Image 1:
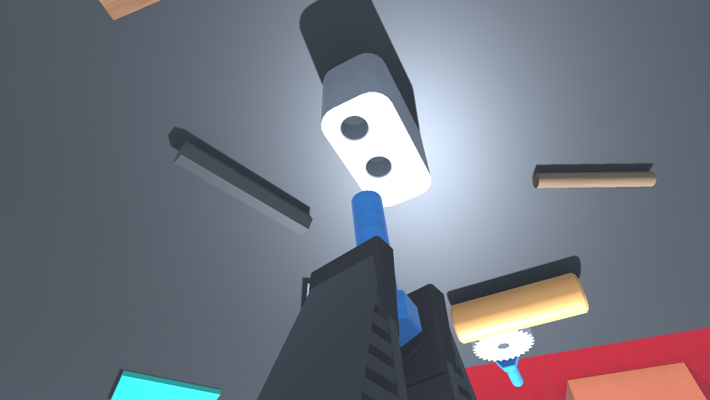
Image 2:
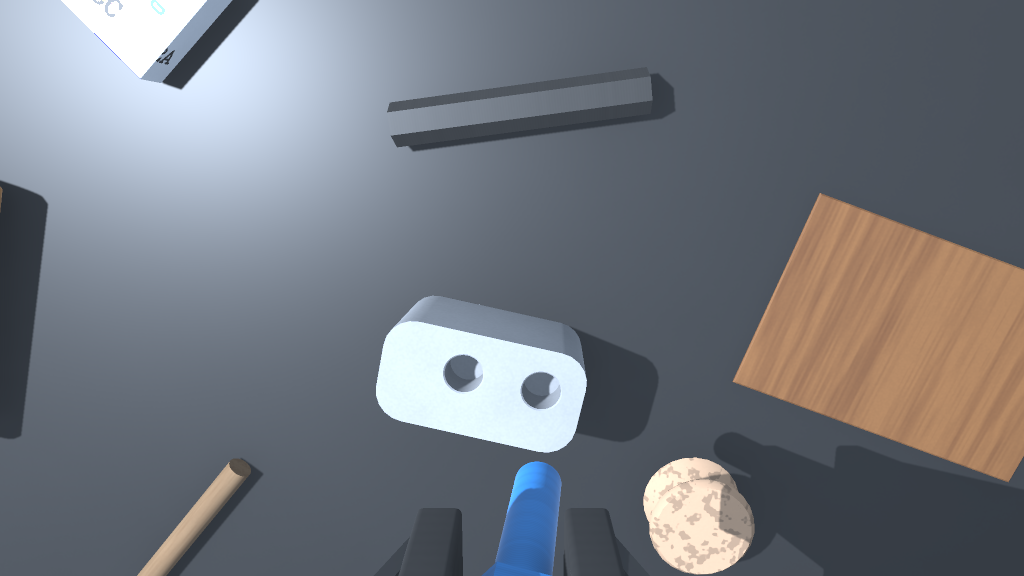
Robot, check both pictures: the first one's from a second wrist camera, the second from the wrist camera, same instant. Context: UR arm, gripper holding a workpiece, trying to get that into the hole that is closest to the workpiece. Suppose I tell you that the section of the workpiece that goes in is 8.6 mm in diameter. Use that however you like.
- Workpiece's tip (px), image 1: (366, 201)
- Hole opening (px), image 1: (354, 128)
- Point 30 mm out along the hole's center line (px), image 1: (357, 183)
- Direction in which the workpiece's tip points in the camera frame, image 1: [-0.09, -0.71, 0.70]
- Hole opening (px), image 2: (541, 391)
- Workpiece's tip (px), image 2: (538, 482)
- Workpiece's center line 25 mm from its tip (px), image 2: (523, 567)
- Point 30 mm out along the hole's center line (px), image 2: (538, 443)
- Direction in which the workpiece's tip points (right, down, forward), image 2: [0.11, -0.22, 0.97]
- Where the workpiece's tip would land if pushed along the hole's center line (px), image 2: (541, 402)
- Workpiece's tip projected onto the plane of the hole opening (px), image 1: (360, 123)
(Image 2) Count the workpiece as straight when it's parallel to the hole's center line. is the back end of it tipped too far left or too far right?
left
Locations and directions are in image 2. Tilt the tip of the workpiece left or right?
Left
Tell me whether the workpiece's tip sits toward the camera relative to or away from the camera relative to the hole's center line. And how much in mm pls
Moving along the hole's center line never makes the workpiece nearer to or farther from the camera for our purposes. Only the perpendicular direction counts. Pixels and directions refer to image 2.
Away, 3 mm
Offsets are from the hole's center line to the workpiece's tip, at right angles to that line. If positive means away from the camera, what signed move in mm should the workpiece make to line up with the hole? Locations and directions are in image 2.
-3 mm
